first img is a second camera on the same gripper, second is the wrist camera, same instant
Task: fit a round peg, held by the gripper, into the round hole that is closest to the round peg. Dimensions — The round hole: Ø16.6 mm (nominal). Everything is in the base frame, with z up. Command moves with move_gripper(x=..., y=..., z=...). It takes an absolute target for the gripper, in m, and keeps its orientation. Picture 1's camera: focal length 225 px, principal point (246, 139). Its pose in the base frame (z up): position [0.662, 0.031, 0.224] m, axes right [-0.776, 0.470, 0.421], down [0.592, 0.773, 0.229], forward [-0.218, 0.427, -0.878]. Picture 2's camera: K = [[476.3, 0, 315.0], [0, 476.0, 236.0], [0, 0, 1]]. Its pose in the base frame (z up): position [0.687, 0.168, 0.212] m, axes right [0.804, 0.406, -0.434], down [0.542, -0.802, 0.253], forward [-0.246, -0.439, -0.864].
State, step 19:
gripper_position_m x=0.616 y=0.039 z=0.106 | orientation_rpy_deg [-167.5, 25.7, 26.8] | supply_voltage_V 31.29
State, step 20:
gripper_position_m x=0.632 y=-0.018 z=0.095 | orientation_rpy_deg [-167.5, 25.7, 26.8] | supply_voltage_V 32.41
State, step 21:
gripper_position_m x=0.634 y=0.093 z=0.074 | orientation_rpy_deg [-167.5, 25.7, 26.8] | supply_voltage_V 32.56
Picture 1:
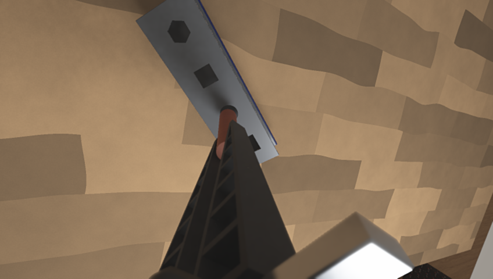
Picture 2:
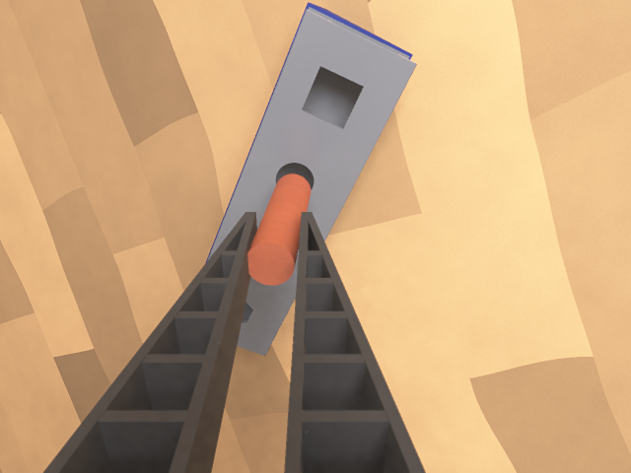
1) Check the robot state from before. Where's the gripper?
x=0.634 y=0.093 z=0.074
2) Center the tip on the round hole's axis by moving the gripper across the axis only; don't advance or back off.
move_gripper(x=0.634, y=0.094, z=0.074)
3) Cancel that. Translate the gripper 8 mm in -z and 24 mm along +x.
move_gripper(x=0.658, y=0.093, z=0.066)
